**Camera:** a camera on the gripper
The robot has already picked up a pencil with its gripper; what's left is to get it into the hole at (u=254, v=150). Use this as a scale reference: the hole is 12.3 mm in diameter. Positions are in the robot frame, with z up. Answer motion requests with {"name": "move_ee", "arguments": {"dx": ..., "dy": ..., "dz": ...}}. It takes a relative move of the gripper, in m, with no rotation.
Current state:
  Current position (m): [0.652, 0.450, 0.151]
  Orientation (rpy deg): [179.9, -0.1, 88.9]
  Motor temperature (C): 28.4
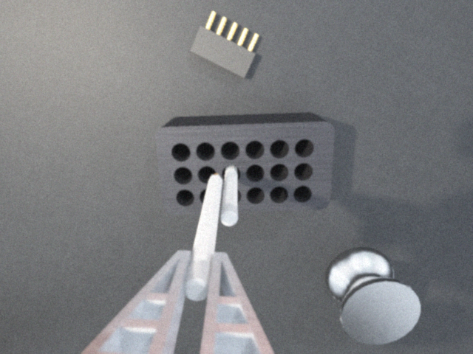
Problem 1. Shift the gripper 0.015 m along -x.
{"name": "move_ee", "arguments": {"dx": -0.015, "dy": 0.000, "dz": 0.000}}
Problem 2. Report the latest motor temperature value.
28.4 C
